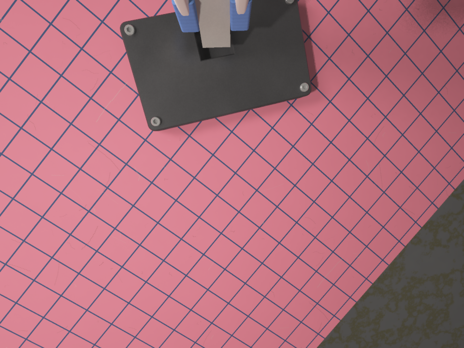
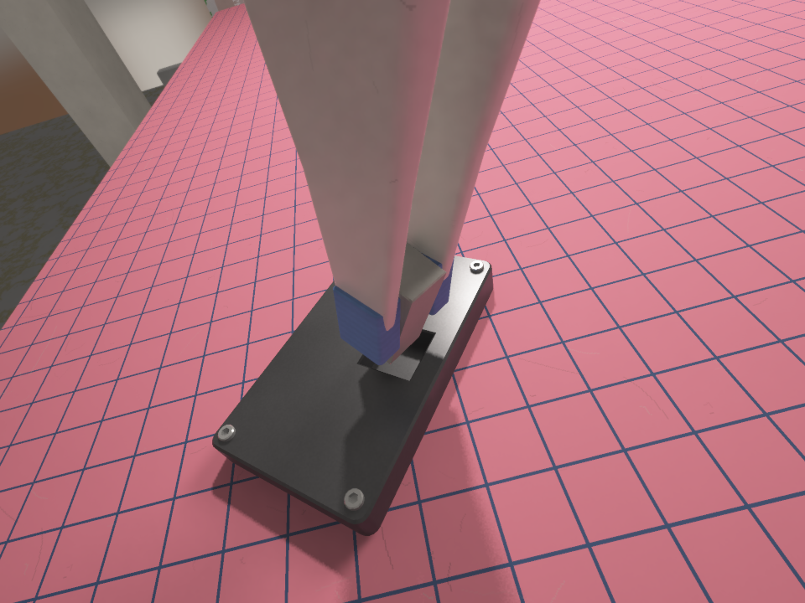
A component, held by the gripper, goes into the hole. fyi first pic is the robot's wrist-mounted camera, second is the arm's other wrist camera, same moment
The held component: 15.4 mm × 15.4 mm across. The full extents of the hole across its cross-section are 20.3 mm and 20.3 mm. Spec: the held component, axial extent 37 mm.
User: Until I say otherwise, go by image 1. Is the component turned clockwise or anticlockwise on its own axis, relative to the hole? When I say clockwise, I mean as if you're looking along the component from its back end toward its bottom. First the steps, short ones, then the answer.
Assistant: Across its bottom, its midline runs from (203, 36) to (229, 35)
Matched to the hole, that would run from (203, 39) to (228, 33)
So it's rolled about 13° clockwise
Final answer: Clockwise
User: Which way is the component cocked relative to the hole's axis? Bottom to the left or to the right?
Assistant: Right
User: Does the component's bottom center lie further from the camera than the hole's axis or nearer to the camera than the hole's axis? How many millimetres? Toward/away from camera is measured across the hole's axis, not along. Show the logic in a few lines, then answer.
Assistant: Image 1: bottom at (216, 36), hole at (213, 38)
Image 2: bottom at (388, 336), hole at (396, 348)
Let g be the gap along the axis, d the offset away from image 1's camera, and s the offset to the right in image 1
s ≈ 1.2 mm
In image 1 it looks 1.7 mm out along the axis: 0.33 g + 0.94 d - 0.01 s = 1.7
In image 2 it looks 4.8 mm out along the axis: 0.62 g - 0.74 d - 0.26 s = 4.8
Solving: g = 7.3 mm, d = -0.8 mm
Final answer: Nearer, 0.8 mm
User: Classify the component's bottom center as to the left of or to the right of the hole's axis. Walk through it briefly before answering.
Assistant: Bottom at (216, 36), hole at (213, 38)
Gap along the axis ≈ 7.3 mm
Pushed straight in, it lands at (215, 40)
Its miss has a component of 2.0 px to the right
Scale that way ≈ 1.7 px/mm
Offset = 2.0 / 1.7 = 1.2 mm
Final answer: Right
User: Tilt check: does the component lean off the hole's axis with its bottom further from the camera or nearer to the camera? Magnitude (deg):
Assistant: Nearer, 20 degrees
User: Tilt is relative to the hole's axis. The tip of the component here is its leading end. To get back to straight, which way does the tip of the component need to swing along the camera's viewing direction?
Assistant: Away from the camera
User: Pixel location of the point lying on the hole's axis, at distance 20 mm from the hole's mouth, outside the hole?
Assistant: (216, 24)
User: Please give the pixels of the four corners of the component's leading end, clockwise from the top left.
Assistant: (203, 25), (229, 25), (229, 46), (203, 47)
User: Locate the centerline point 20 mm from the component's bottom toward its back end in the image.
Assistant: (213, 4)
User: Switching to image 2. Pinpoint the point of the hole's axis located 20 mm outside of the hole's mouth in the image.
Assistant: (383, 311)
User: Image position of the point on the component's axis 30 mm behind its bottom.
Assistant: (403, 285)
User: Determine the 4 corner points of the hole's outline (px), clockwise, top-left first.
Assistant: (385, 320), (434, 333), (409, 379), (358, 363)
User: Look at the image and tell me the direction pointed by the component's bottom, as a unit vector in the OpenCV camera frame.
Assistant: [-0.17, 0.57, 0.81]
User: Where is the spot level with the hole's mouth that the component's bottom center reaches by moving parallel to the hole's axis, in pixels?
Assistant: (392, 348)
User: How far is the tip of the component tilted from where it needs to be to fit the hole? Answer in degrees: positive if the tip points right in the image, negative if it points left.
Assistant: -19°
